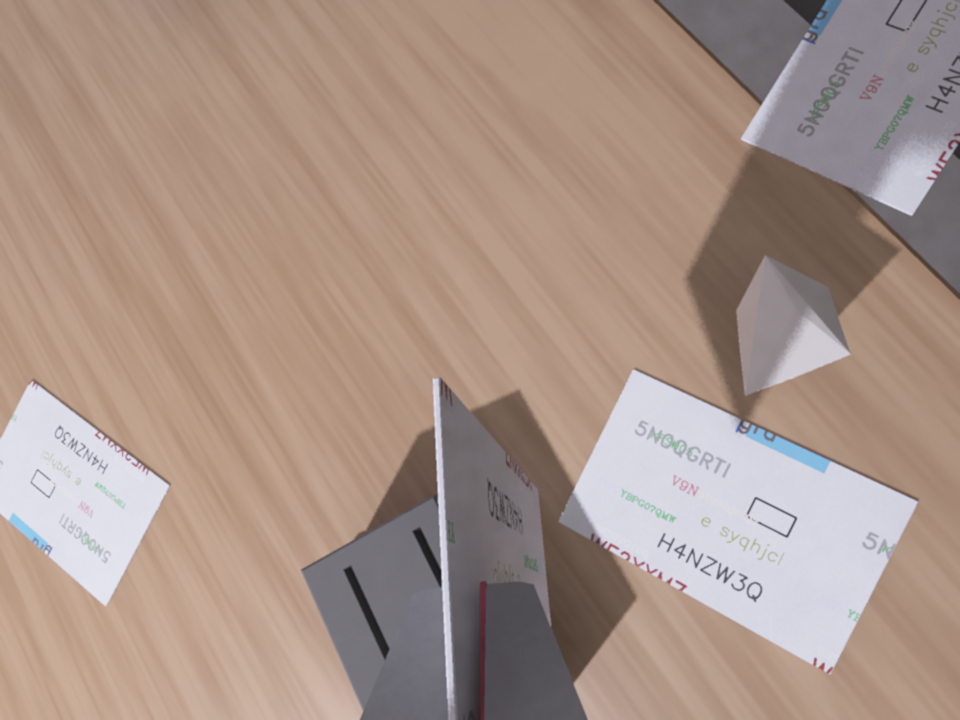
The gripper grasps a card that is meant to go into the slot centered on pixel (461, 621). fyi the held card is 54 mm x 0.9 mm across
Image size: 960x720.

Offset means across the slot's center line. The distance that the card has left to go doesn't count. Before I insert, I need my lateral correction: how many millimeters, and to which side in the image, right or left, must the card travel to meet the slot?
24.7 mm, left
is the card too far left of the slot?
no
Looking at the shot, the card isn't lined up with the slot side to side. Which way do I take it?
Left
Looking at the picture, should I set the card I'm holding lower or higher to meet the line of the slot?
lower
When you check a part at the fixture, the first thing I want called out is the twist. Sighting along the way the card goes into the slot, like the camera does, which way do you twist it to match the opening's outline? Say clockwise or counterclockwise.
counterclockwise
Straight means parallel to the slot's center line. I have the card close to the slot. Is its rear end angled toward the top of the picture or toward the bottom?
Top
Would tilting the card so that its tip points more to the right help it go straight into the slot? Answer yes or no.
no
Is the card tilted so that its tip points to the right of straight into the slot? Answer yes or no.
yes
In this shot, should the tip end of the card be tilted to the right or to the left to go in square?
It should be tilted to the left.
